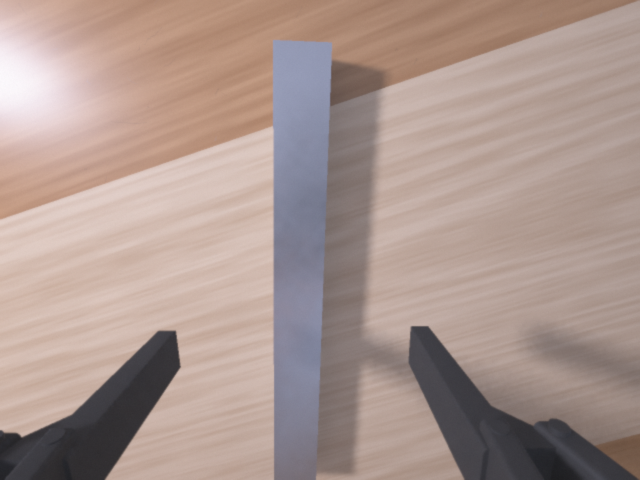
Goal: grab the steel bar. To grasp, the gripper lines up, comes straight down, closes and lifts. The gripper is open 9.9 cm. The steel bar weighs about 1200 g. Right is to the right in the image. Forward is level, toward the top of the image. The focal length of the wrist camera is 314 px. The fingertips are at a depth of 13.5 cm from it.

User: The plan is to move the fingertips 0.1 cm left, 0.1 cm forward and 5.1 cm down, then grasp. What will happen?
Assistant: It's held firmly, and lifts cleanly.

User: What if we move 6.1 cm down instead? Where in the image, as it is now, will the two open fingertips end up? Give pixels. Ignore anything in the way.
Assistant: (220, 293) and (380, 290)

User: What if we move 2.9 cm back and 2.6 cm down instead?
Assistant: (204, 370) and (391, 367)

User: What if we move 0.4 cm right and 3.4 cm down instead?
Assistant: (212, 313) and (397, 310)

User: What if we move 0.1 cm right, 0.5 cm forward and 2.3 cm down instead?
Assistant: (198, 314) and (398, 310)
